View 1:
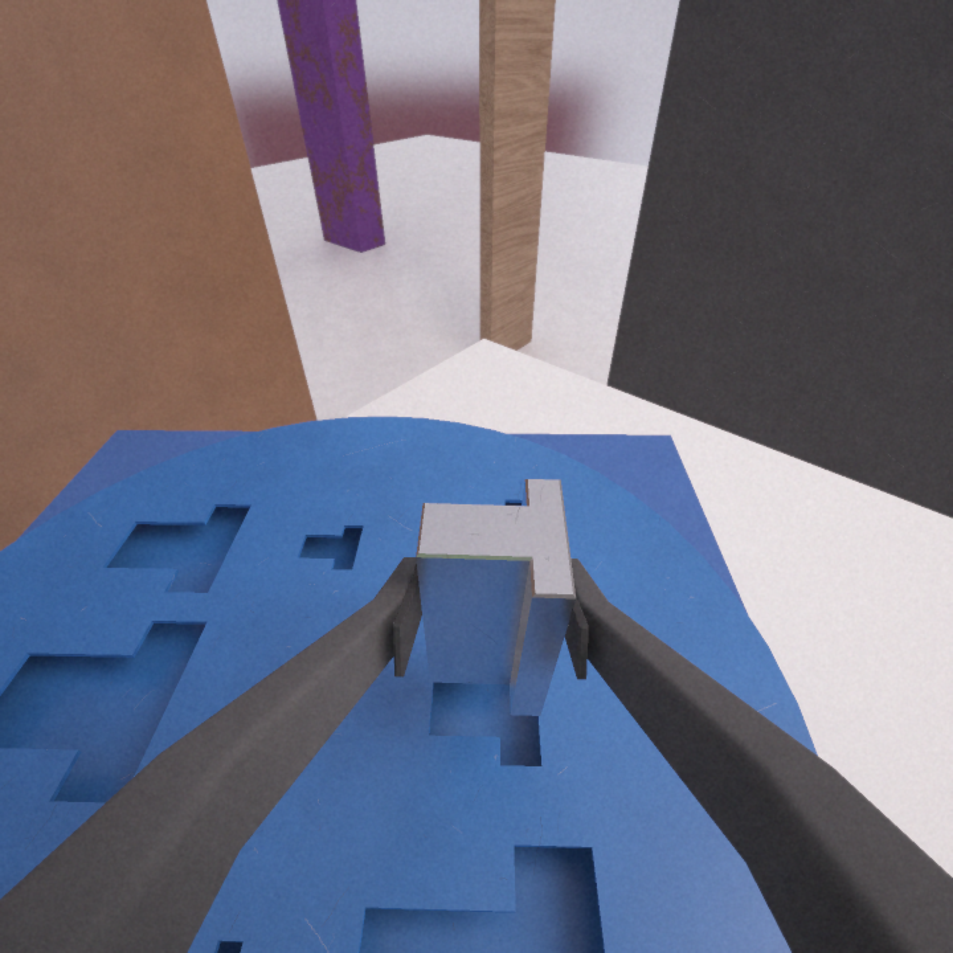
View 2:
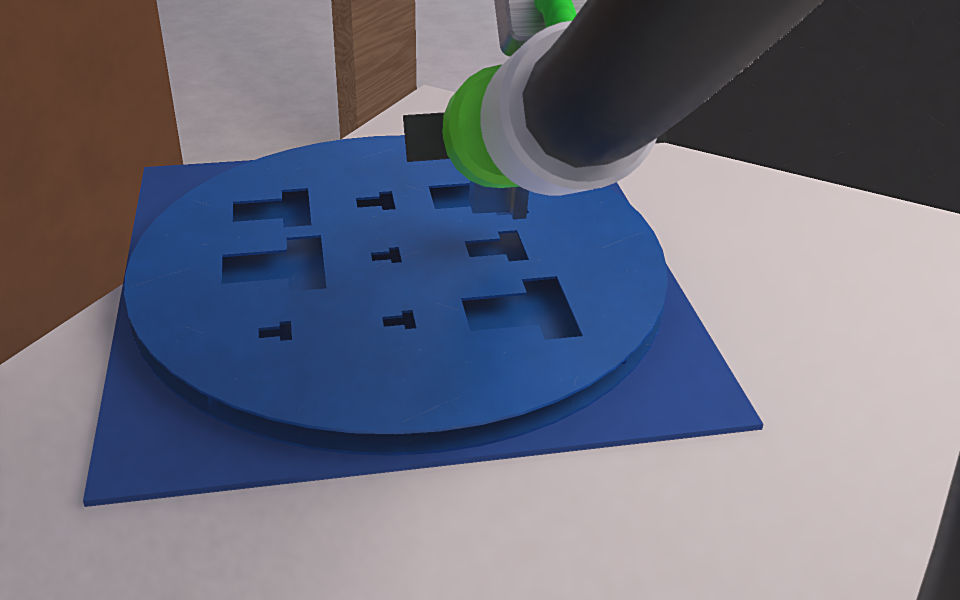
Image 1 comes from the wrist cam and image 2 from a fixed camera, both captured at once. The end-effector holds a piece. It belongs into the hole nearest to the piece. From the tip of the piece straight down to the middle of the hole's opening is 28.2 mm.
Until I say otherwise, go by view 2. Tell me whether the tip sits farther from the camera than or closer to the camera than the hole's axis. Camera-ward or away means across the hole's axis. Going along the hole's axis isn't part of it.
farther
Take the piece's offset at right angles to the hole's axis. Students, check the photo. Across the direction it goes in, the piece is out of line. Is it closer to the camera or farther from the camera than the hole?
Farther
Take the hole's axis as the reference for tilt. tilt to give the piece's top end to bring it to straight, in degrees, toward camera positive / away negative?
-3°
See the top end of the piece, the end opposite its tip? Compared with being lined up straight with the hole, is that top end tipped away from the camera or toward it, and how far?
Toward the camera, 3 degrees.
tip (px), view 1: (484, 660)
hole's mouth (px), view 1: (484, 706)
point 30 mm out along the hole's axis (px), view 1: (484, 661)
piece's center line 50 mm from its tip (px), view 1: (491, 564)
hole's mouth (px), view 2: (495, 246)
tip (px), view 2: (495, 206)
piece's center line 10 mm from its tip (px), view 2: (496, 192)
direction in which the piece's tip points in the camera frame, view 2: [-0.06, 0.78, 0.62]
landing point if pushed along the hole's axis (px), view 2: (494, 245)
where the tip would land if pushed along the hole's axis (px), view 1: (484, 702)
